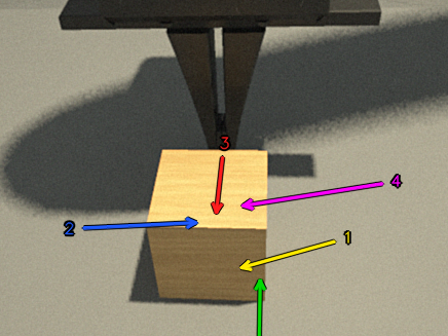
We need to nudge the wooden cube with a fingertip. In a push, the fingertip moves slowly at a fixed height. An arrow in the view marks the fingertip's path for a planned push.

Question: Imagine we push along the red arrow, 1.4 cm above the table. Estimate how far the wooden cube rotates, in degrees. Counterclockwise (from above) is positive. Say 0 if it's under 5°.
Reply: 0

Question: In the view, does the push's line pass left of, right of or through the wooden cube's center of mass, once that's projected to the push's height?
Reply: Through it

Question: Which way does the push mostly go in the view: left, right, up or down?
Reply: down
